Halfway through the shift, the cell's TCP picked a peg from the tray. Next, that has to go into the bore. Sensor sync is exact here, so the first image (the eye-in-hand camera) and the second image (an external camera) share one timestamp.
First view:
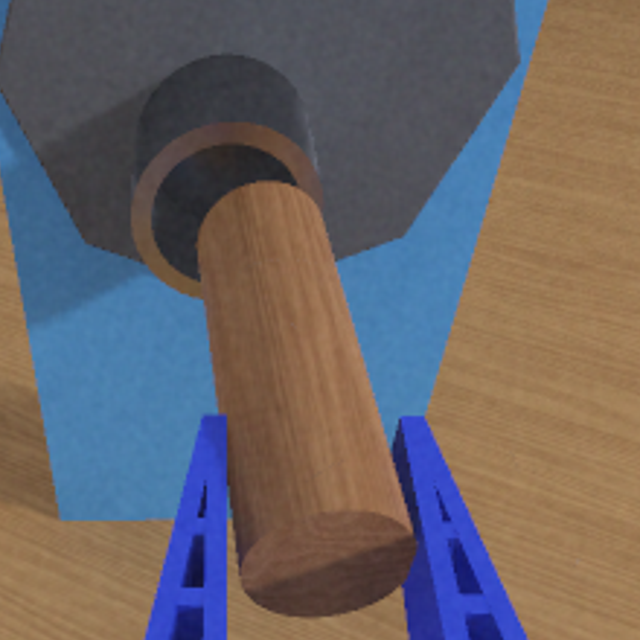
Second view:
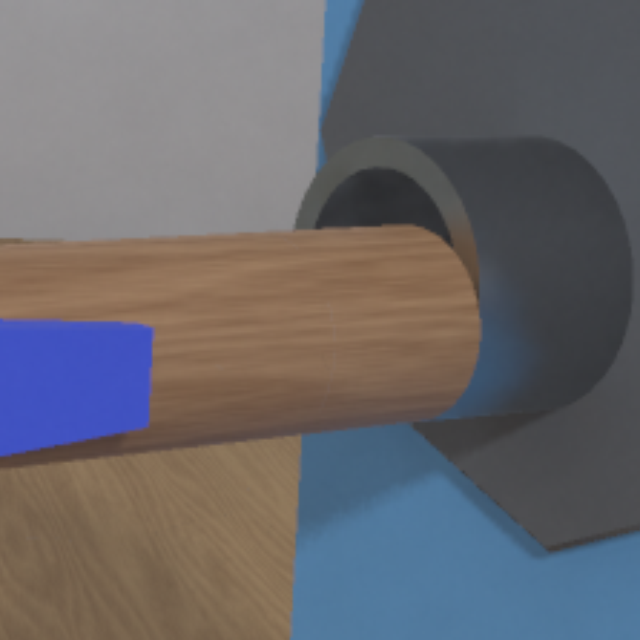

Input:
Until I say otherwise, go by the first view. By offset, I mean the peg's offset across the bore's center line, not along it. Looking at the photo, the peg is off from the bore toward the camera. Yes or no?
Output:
No

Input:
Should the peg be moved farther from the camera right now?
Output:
No

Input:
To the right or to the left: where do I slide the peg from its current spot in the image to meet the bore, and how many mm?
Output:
To the left, 7.0 mm

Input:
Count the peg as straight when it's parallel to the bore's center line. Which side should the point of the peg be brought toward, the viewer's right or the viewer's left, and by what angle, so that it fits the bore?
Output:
The viewer's right, 3°

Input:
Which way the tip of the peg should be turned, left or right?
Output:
It should be turned to the right.
